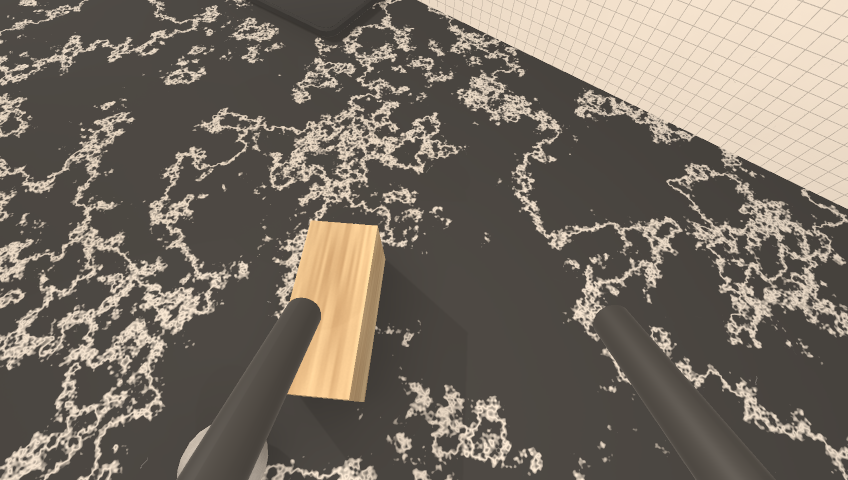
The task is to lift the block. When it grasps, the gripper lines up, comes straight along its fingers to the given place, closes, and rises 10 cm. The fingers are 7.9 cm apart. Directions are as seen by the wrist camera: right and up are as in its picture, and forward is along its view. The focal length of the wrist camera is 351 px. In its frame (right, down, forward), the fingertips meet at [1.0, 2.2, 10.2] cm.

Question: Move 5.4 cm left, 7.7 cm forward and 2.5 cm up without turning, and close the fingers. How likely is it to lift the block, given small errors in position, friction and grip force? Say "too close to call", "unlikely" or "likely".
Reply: likely
